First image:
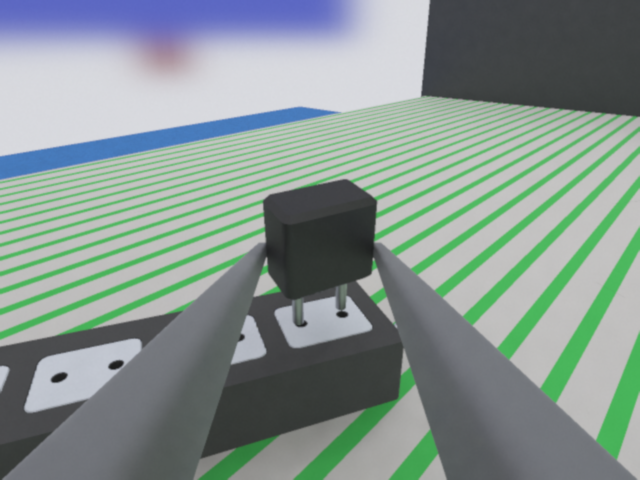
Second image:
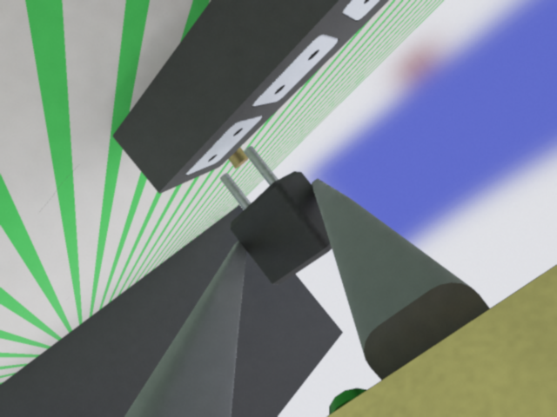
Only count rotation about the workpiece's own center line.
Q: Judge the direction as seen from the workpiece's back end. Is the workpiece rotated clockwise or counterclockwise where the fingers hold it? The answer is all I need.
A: counterclockwise
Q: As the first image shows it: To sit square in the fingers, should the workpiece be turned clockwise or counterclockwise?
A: clockwise
